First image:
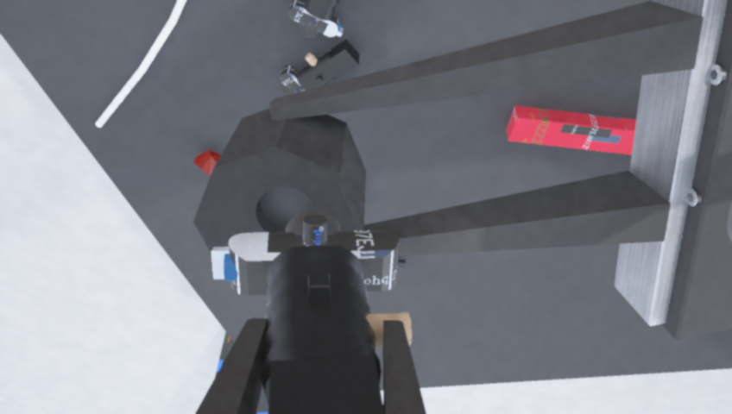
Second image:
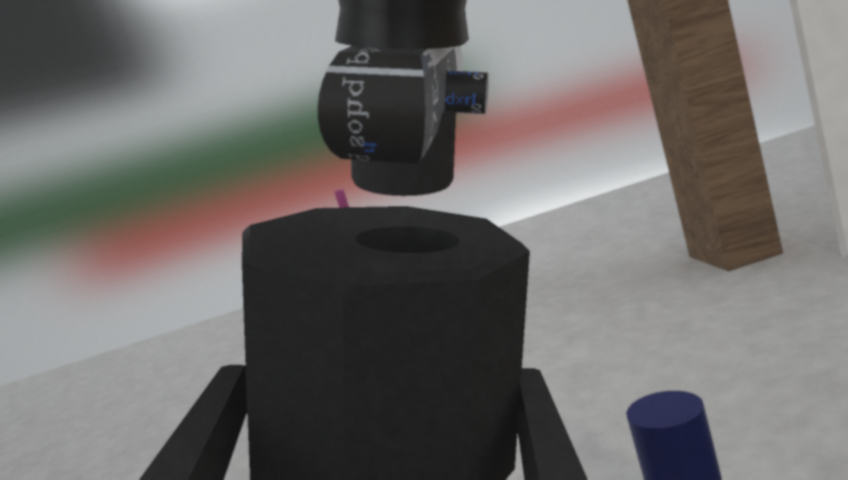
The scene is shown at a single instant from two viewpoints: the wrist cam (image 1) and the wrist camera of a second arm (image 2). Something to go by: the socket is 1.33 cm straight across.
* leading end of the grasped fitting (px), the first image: [313, 233]
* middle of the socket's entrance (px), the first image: [285, 213]
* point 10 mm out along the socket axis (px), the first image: [279, 237]
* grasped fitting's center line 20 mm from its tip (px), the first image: [316, 290]
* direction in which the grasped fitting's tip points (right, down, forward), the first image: [-0.11, -0.46, 0.88]
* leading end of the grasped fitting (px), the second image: [402, 181]
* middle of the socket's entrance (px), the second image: [407, 238]
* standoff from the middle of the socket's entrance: 9 mm
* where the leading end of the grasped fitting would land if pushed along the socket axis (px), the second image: [401, 253]
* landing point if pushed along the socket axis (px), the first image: [316, 213]

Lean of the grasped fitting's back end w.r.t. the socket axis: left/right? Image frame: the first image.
right

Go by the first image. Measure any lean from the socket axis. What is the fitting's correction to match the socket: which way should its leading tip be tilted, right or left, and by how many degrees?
Right, 7 degrees

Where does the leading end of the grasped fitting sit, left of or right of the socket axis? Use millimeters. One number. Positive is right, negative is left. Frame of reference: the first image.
+7

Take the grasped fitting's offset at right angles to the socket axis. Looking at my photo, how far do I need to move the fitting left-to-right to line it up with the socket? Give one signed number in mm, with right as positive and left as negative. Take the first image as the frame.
-7 mm

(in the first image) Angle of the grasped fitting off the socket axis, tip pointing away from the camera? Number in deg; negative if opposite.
+2

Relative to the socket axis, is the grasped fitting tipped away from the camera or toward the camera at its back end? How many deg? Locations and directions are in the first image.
2° toward

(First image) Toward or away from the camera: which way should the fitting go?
Away from the camera
